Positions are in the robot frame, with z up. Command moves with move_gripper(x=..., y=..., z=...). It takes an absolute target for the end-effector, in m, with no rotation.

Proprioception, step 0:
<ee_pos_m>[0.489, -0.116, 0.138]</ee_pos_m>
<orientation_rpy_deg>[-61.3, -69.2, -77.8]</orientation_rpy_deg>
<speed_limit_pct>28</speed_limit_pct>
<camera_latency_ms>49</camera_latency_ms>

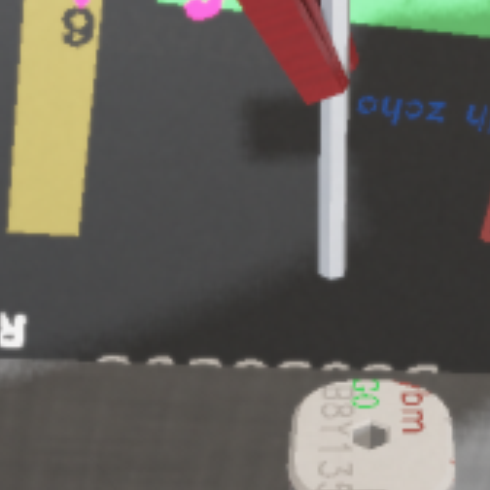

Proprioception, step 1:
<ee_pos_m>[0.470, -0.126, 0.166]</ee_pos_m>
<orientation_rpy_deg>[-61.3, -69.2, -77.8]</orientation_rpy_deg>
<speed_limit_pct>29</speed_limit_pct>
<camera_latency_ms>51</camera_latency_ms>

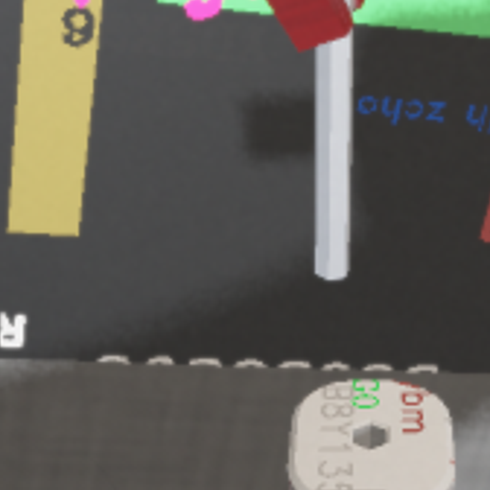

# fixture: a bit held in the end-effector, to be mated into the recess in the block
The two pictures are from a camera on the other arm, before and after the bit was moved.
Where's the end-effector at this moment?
[0.470, -0.126, 0.166]

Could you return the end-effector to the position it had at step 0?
move_gripper(x=0.489, y=-0.116, z=0.138)
